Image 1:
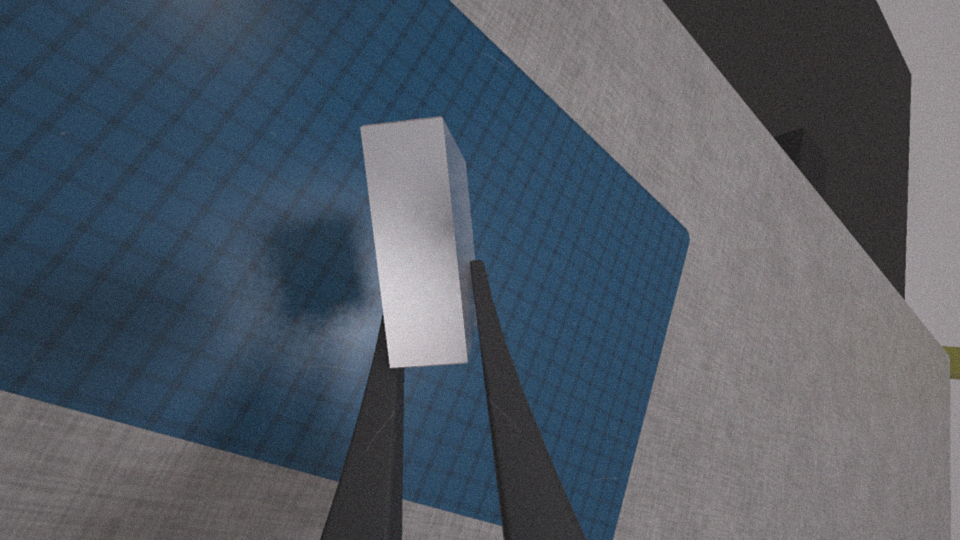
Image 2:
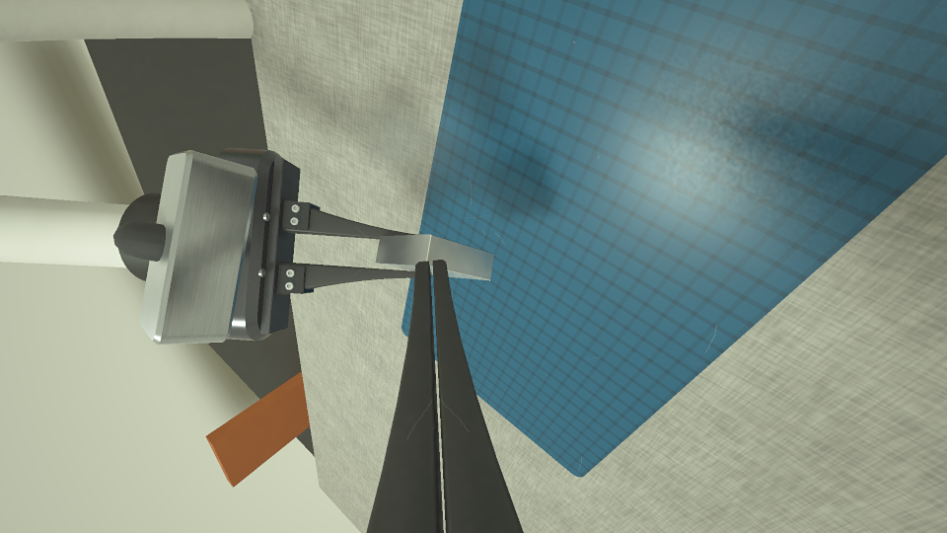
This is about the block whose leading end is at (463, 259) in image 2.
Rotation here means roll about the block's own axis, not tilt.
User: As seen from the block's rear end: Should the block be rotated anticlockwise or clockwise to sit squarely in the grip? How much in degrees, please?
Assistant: 7° clockwise
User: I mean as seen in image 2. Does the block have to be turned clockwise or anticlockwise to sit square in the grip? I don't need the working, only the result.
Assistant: anticlockwise
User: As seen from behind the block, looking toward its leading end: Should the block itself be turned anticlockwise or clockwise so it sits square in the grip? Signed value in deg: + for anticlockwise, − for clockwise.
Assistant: -7
